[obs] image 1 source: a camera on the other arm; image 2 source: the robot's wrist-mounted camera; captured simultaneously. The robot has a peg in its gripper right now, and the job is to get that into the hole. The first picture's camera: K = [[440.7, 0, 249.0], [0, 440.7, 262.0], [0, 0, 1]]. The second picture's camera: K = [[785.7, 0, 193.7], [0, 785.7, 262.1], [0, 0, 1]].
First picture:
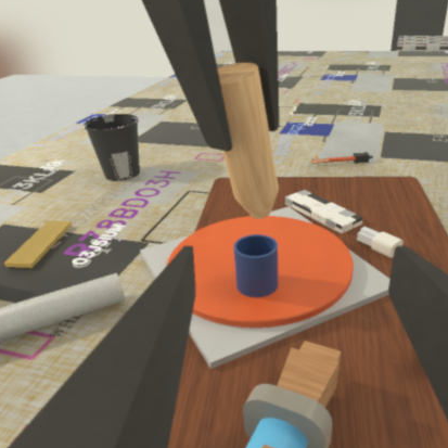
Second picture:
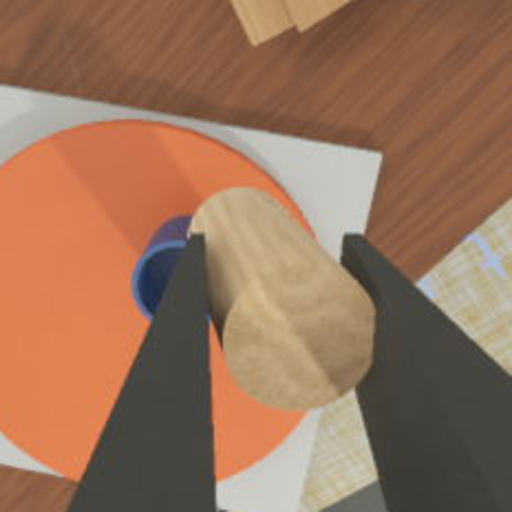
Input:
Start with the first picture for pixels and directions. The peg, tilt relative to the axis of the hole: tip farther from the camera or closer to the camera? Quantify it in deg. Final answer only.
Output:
8 deg farther
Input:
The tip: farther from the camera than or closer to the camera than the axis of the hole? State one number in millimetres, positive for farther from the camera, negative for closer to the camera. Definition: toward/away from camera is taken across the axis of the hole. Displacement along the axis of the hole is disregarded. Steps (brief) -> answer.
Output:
The first picture: tip at (260, 212), hole at (255, 245)
The second picture: tip at (231, 224), hole at (178, 287)
Let g be the gap along the axis, d the offset away from the first picture's camera, and s the offset to the right in the first picture
s ≈ 3.8 mm
In the first picture it looks 16.8 mm out along the axis: 0.85 g + 0.53 d = 16.8
In the second picture it looks -17.6 mm out along the axis: 0.35 g + 0.9 d - 0.27 s = -17.6
Solving: g = 41.2 mm, d = -34.5 mm
So: -34.5
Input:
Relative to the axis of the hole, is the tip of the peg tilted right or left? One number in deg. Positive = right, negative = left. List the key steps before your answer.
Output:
Tip at (260, 212)
50 mm back along its center line: (241, 122)
If it were straight, that would be at (257, 114)
The difference has a component of 16.0 px left
At about 2.23 px/mm, that's 16.0 / 2.23 = 7.2 mm
Its tail end leans asin(7.2 / 50) = 8° that way, so its tip points right
So: 8
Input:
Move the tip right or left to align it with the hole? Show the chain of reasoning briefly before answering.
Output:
Tip at (260, 212), hole at (255, 245)
Gap along the axis ≈ 41.1 mm
Pushed straight in, it lands at (263, 277)
Its miss has a component of 6.2 px right
Scale that way ≈ 1.66 px/mm
Offset = 6.2 / 1.66 = 3.7 mm
So: Left
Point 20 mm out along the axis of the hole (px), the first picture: (254, 217)
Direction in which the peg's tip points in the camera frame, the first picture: [0.19, 0.73, 0.66]
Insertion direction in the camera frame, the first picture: [0.05, 0.83, 0.56]
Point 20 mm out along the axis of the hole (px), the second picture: (169, 311)
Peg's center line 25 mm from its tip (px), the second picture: (248, 253)
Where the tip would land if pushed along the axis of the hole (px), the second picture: (240, 187)
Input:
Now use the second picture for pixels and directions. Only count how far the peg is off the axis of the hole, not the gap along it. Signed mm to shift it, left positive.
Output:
7.8 mm
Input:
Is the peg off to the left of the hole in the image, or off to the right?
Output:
It's off to the right.
